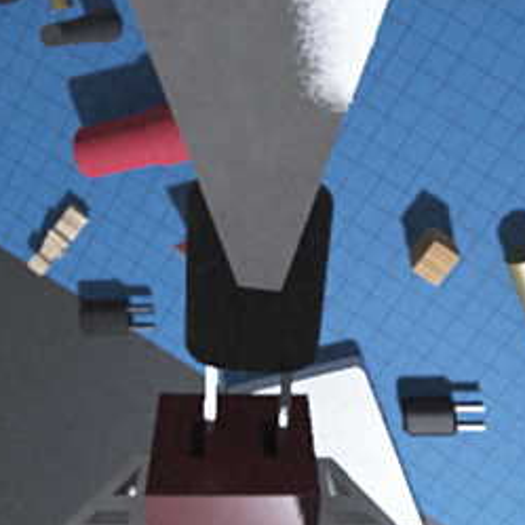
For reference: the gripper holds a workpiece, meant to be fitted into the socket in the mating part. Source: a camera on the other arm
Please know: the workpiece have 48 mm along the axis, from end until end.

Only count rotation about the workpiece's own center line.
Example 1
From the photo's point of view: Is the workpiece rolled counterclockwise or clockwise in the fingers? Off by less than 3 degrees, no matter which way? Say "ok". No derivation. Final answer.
Counterclockwise
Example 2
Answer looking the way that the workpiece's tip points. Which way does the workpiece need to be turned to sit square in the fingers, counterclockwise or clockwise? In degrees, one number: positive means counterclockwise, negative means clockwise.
-5
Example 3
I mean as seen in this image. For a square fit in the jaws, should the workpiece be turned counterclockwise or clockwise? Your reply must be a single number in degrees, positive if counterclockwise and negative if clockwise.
-5
